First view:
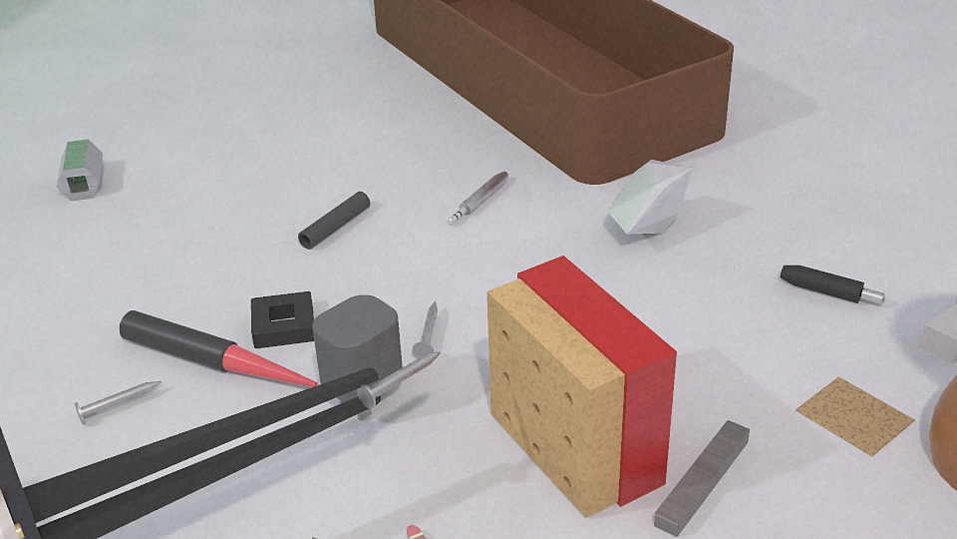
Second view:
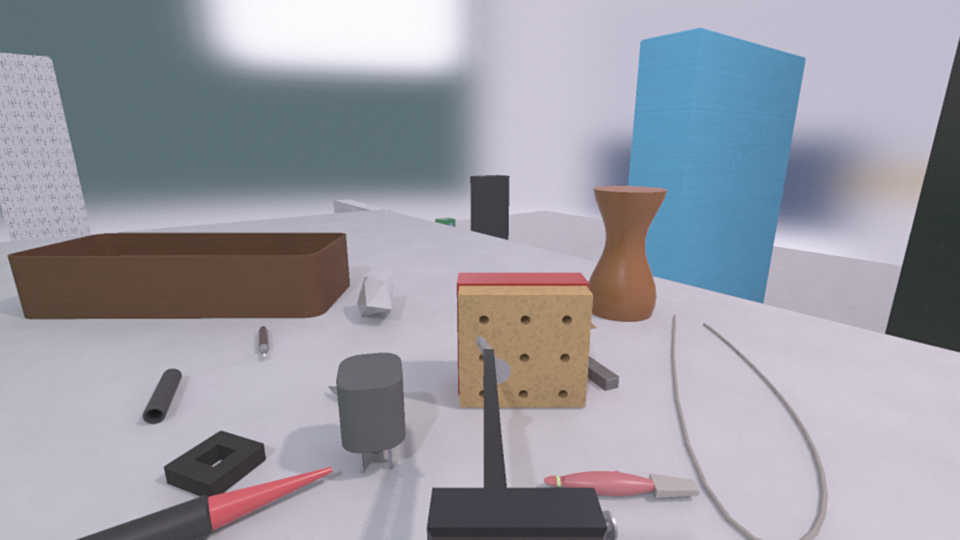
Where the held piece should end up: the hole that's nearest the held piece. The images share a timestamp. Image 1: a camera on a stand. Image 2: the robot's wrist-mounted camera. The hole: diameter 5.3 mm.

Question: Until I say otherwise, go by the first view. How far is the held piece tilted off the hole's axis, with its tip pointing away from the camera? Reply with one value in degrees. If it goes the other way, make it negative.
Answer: 10.1
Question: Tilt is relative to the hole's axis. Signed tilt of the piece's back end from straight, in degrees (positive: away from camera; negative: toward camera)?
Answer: -10.1°
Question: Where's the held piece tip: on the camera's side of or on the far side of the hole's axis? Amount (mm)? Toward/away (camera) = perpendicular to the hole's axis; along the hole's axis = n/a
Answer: 0 mm
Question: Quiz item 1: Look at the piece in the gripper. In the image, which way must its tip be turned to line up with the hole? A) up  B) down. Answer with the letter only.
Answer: B
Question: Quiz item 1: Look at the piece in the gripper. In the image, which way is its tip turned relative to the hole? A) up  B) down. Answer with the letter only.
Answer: A
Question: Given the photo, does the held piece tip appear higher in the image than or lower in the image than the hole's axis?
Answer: higher
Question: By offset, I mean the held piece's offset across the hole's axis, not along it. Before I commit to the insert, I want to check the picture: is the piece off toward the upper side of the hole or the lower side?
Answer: It's off toward the upper side in the picture.
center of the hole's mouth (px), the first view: (505, 336)
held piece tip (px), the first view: (440, 351)
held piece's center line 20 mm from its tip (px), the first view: (400, 375)
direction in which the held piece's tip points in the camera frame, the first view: [0.73, -0.40, 0.56]
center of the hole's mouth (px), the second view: (483, 320)
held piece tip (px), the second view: (478, 336)
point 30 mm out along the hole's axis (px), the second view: (484, 344)
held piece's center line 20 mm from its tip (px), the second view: (488, 354)
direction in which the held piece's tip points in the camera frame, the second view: [-0.21, -0.23, 0.95]
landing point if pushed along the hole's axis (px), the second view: (478, 314)
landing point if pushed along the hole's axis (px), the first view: (501, 327)
